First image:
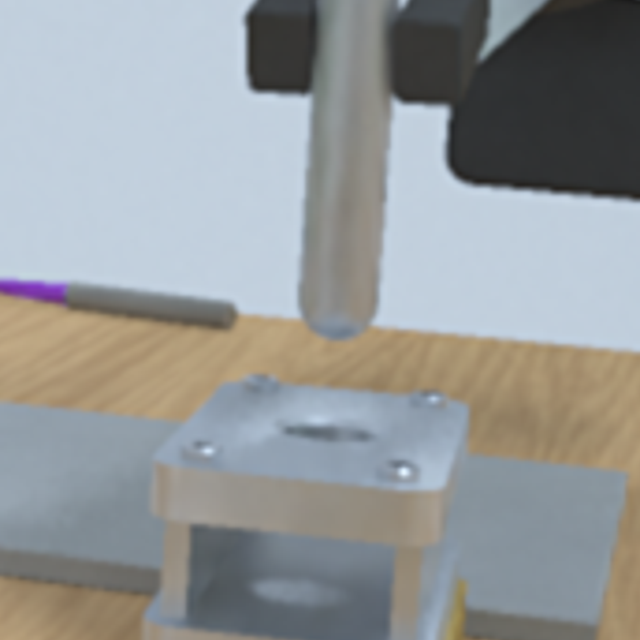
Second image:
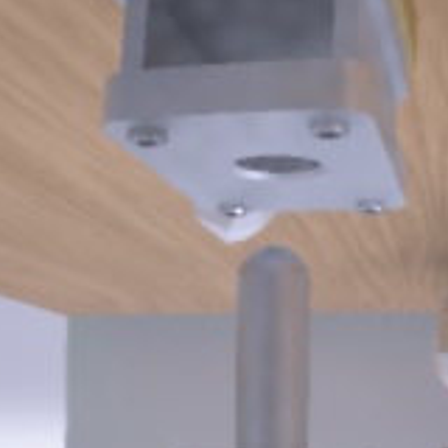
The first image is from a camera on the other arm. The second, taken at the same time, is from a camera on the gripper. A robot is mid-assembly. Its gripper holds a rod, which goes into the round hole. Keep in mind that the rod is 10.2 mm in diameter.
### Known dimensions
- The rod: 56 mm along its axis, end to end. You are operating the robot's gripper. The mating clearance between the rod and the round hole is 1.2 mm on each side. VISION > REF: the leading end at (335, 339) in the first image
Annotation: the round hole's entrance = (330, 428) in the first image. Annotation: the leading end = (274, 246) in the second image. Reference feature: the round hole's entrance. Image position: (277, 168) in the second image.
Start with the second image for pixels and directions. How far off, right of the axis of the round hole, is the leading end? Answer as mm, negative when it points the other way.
0

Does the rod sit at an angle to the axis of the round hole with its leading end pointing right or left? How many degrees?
0°

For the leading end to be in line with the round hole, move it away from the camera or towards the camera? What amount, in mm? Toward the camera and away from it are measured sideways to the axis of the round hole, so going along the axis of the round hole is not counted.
0 mm
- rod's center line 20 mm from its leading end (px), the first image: (346, 180)
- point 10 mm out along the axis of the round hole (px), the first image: (335, 349)
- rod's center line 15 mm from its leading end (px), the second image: (272, 353)
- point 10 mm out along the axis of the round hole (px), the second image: (275, 237)
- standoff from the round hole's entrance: 11 mm
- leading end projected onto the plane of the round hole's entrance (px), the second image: (276, 168)
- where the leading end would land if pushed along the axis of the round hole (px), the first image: (329, 428)
